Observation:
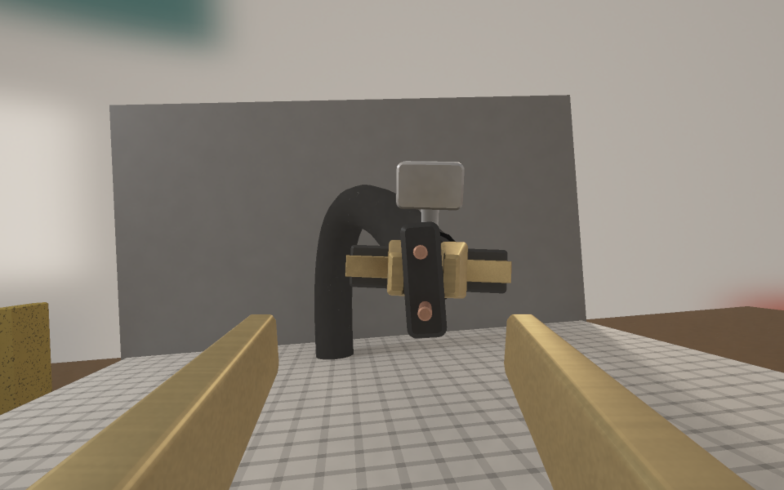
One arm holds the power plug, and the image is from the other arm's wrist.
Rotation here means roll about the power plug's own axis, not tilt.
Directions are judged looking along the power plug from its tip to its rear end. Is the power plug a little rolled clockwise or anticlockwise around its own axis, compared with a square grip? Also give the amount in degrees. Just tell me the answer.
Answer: 6° anticlockwise
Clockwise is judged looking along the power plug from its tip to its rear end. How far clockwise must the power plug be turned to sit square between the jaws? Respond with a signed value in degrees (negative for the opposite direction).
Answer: 6
